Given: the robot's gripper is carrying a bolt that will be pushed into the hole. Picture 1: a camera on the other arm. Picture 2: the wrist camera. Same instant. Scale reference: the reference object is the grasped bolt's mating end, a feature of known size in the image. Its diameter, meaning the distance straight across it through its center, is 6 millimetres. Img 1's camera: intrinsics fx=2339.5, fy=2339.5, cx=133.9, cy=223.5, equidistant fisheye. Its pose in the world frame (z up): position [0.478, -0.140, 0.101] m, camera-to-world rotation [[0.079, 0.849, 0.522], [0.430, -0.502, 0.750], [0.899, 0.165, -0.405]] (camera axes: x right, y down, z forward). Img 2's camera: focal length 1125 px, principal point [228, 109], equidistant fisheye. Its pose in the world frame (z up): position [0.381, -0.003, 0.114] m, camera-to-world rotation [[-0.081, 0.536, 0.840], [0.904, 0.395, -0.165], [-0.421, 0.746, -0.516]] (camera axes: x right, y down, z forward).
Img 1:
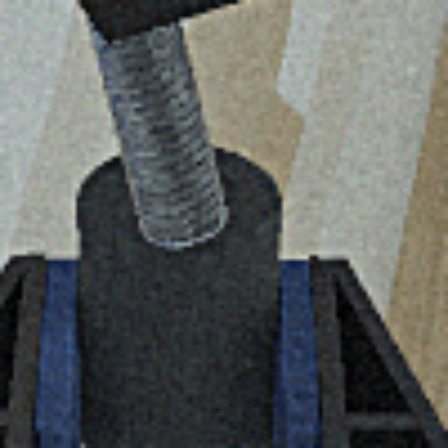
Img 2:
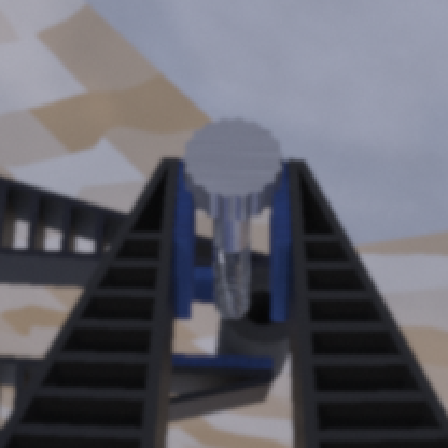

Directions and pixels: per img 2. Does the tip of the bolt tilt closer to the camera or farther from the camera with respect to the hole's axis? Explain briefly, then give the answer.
Tip at [231, 305]
30 mm back along its center line: [232, 205]
If it were straight, that would be at [240, 241]
The difference has a component of 36.4 px farther from the camera
At about 6.18 px/mm, that's 36.4 / 6.18 = 5.9 mm
Its back end leans asin(5.9 / 30) = 11° that way, so its tip points closer to the camera
Answer: closer
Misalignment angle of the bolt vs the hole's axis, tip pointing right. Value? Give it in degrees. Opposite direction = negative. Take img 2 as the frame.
4
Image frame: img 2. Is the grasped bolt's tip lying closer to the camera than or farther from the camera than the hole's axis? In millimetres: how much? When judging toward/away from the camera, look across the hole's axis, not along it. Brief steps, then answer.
Img 2: tip at [231, 305], hole at [262, 306]
Img 1: tip at [184, 223], hole at [179, 194]
Let g be the gap along the axis, d the offset away from img 2's camera, and s the offset to the right in img 2
s ≈ -5.3 mm
In img 2 it looks -1.1 mm out along the axis: 0.32 g + 0.95 d + 0.04 s = -1.1
In img 1 it looks -2.0 mm out along the axis: 0.84 g + 0.09 d + 0.54 s = -2.0
Solving: g = 1.2 mm, d = -1.3 mm
Answer: closer, 1.3 mm
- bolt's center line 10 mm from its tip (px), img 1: [154, 101]
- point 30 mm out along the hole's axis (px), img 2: [276, 243]
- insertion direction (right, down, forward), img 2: [-0.04, 0.47, 0.88]
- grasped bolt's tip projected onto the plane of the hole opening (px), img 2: [231, 307]
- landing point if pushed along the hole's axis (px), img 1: [184, 237]
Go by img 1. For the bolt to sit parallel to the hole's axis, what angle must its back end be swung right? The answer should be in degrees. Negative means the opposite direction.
12
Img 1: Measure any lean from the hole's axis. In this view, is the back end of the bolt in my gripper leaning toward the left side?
Yes
